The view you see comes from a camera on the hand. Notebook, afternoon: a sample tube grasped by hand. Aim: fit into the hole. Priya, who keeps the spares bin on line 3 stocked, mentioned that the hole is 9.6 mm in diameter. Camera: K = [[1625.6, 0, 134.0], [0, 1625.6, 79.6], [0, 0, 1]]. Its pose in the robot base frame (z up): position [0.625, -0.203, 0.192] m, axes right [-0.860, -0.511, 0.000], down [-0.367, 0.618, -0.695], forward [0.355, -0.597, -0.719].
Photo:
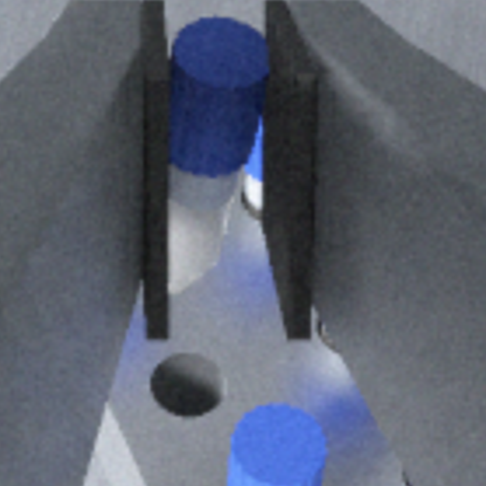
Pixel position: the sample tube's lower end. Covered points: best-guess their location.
(176, 286)
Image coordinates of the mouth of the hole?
(188, 384)
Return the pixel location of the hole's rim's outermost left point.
(150, 382)
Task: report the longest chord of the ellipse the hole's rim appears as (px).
76
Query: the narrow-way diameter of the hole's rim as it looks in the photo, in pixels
64
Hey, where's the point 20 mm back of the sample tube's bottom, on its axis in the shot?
(199, 171)
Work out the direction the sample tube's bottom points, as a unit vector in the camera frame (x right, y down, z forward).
[-0.11, 0.71, 0.70]
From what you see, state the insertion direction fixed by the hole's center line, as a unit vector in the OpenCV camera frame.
[0.00, 0.70, 0.72]
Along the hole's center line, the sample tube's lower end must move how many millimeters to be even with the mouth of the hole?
21.6 mm
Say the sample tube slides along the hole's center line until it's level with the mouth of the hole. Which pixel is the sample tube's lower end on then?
(172, 391)
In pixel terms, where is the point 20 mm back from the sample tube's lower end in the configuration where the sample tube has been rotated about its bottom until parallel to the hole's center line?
(179, 173)
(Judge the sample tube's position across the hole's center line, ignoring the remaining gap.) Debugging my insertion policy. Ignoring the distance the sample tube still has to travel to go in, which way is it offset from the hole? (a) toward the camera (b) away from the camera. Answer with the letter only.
a
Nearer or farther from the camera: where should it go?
farther
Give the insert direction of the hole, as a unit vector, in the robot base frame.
[0.00, 0.00, -1.00]
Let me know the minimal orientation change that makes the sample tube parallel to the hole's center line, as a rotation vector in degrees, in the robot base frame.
[-4, 5, 0]
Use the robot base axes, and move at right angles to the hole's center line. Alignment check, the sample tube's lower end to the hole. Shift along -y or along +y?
-y
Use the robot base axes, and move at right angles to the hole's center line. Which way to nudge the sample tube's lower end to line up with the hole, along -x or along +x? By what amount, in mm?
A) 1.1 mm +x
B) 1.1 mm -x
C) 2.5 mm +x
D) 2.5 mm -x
B
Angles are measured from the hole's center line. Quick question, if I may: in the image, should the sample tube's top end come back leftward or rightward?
It should come back 6.0° leftward.
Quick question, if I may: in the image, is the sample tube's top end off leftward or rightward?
It is off 6.0° rightward.
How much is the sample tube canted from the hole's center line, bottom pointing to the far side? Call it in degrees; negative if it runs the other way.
-1.5
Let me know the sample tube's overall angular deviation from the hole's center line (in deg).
6.2
